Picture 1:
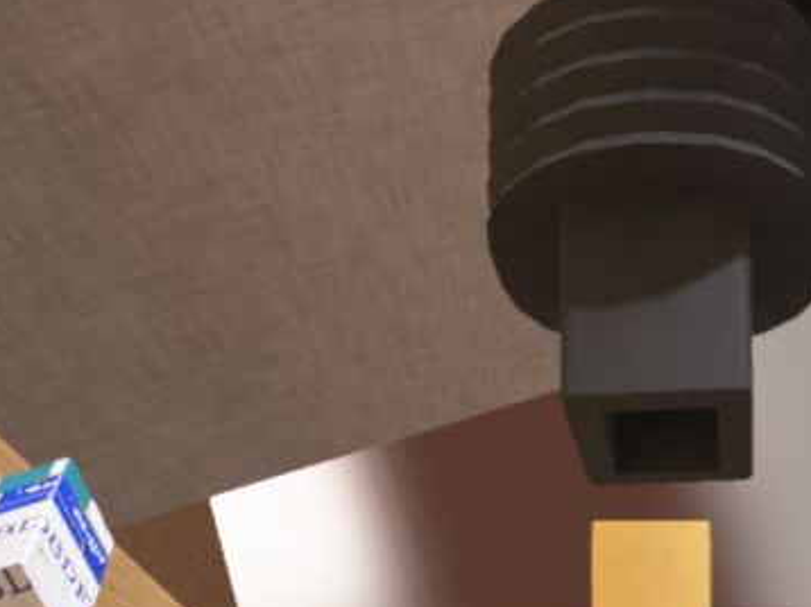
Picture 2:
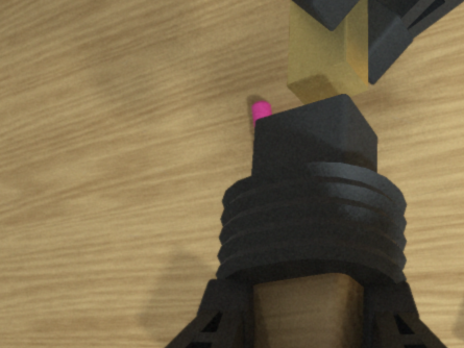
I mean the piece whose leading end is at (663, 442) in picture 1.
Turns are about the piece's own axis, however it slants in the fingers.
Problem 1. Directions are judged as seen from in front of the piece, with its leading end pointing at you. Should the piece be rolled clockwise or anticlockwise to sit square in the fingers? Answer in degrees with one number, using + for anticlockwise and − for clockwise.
28

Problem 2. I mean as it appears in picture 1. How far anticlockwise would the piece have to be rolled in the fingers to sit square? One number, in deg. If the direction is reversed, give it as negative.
28

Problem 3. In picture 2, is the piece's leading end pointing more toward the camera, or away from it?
away

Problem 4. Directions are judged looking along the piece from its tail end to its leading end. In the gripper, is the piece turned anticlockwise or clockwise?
anticlockwise

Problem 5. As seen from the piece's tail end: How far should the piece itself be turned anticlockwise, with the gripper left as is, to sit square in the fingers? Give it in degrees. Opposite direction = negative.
-28
